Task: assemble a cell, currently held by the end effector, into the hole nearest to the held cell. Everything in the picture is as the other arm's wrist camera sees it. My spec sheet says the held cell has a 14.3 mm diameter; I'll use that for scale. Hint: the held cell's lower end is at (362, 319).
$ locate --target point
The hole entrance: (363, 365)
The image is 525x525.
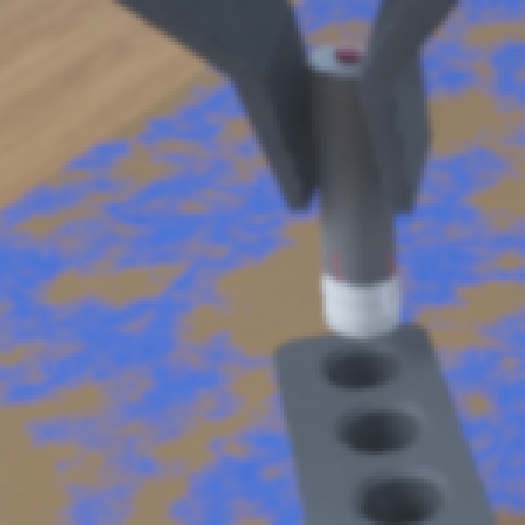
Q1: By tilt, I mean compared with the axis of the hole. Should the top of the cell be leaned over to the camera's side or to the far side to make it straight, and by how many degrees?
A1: To the far side, 2 degrees.

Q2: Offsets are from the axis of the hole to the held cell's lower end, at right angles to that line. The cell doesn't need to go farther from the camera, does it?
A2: No, it doesn't.

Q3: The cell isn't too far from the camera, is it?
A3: Yes, it is.

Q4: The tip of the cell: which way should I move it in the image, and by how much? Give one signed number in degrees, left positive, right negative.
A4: -6°

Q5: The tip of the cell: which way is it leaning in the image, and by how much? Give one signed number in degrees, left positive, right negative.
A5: 6°

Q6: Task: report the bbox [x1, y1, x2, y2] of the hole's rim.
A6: [325, 345, 401, 385]

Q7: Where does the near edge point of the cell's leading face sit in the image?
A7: (366, 338)

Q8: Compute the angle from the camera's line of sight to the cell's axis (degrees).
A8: 59 degrees

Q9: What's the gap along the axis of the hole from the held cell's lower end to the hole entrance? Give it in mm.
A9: 8.0 mm

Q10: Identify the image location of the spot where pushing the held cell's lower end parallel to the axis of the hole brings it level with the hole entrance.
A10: (369, 354)

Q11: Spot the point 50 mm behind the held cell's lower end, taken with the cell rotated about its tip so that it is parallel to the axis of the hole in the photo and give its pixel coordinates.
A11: (317, 56)
